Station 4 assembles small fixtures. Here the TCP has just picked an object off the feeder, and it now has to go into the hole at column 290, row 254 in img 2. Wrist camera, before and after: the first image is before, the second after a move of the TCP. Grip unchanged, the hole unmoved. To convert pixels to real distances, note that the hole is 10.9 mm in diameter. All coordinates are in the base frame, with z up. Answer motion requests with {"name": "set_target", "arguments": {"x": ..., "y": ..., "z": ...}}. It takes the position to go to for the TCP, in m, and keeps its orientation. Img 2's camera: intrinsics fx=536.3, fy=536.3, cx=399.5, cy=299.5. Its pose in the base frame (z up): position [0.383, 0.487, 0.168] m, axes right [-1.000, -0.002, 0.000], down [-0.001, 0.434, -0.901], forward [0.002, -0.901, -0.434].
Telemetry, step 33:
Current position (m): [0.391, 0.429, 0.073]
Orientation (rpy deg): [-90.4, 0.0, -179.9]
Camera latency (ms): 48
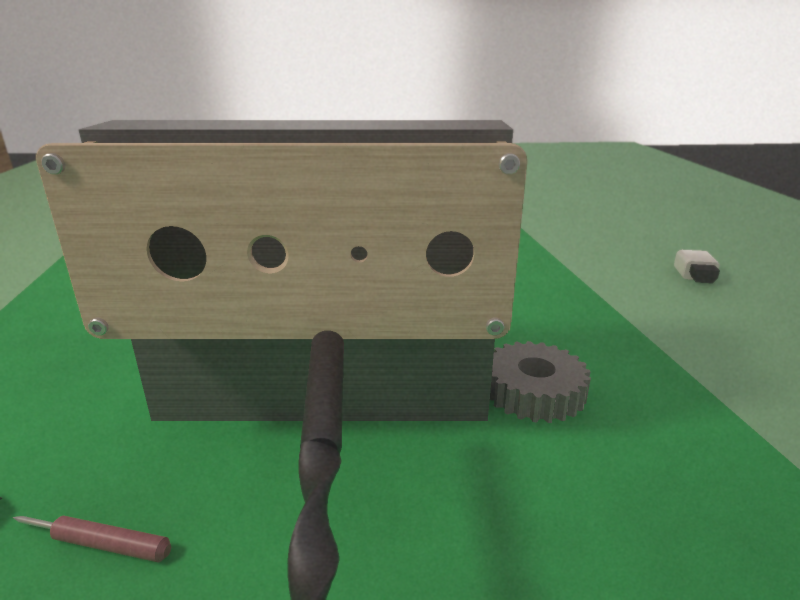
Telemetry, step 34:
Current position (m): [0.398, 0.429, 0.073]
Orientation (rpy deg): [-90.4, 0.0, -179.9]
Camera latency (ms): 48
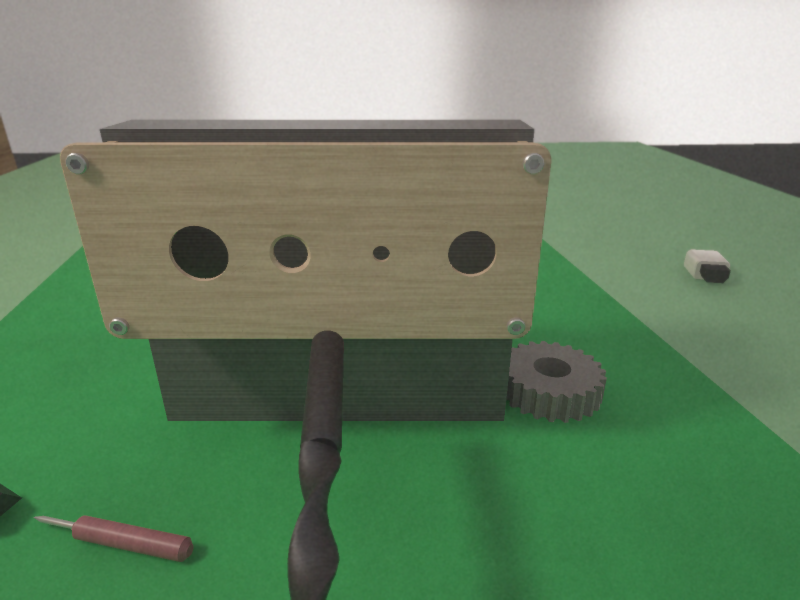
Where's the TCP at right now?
[0.398, 0.429, 0.073]
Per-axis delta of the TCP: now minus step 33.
[0.007, 0.000, 0.000]
